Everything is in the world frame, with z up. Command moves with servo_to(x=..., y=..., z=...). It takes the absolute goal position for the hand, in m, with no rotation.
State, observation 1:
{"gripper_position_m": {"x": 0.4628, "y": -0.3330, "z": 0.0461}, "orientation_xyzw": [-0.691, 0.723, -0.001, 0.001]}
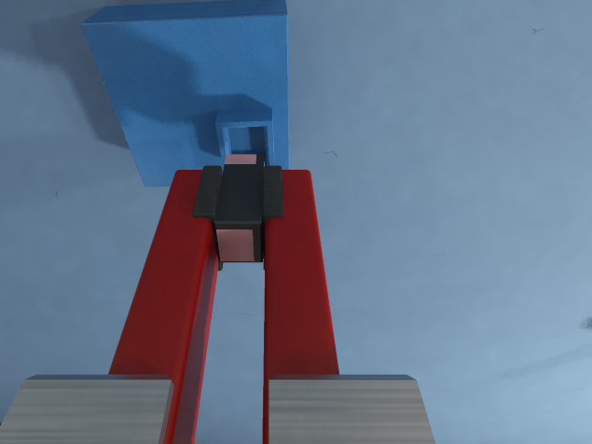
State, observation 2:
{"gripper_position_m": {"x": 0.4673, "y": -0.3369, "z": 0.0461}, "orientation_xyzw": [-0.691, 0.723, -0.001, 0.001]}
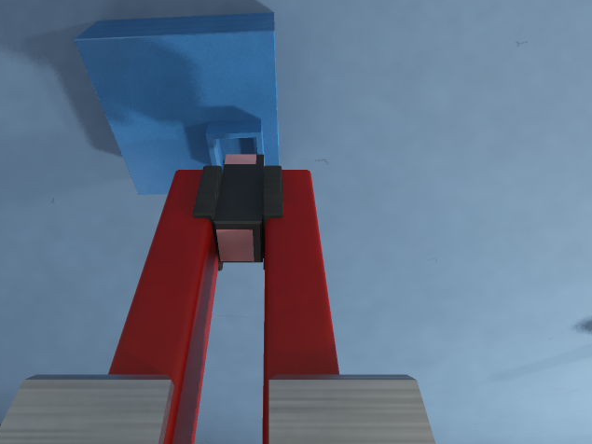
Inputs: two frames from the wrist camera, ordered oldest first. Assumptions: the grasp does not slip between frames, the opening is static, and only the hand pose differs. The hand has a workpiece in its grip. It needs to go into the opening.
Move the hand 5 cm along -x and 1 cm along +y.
servo_to(x=0.4173, y=-0.3269, z=0.0461)

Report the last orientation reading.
[-0.691, 0.723, -0.001, 0.001]

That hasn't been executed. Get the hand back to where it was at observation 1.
servo_to(x=0.4628, y=-0.3330, z=0.0461)
